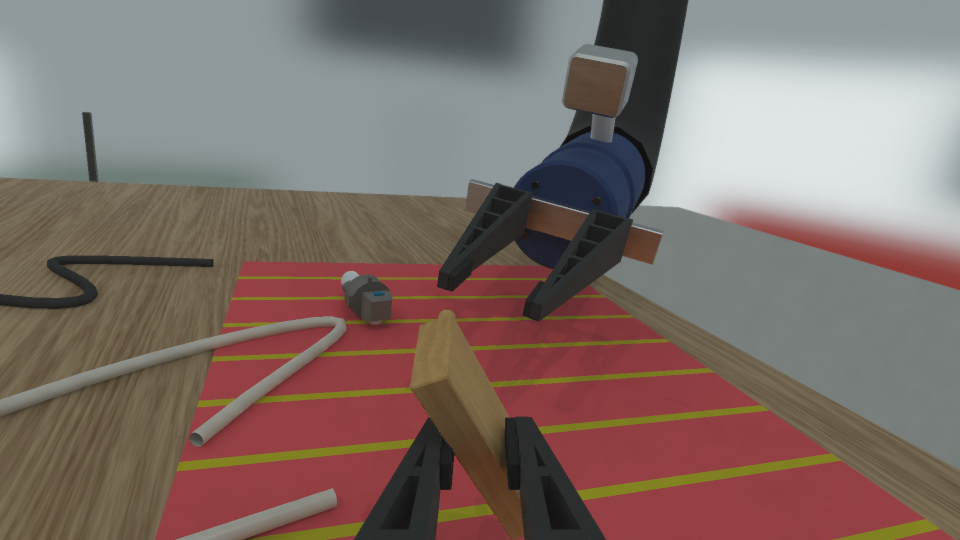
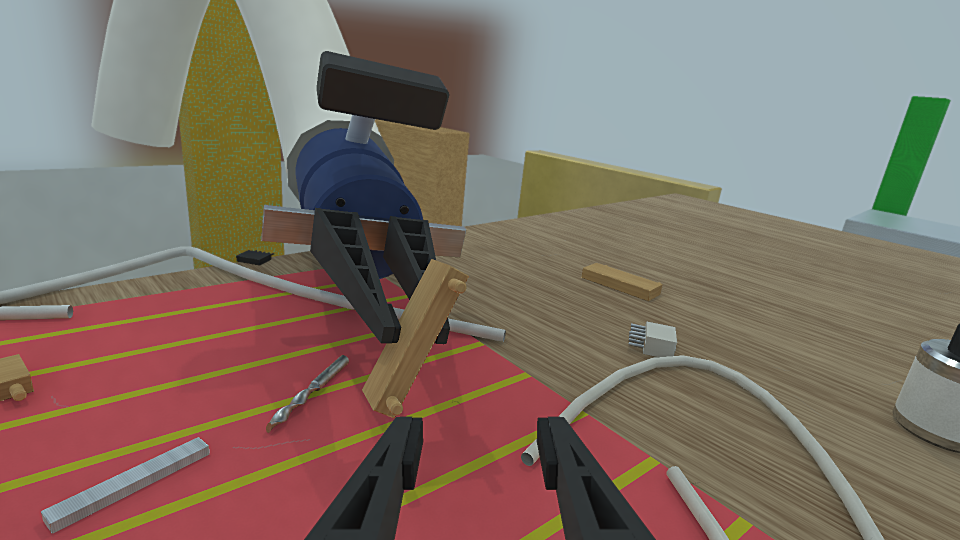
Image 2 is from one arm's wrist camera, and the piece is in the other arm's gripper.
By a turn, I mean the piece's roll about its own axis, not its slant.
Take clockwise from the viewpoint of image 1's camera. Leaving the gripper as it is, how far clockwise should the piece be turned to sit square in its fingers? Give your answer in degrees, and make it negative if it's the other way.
23
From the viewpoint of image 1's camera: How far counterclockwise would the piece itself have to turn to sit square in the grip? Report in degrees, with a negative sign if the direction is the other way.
-23
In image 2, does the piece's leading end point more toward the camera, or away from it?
toward
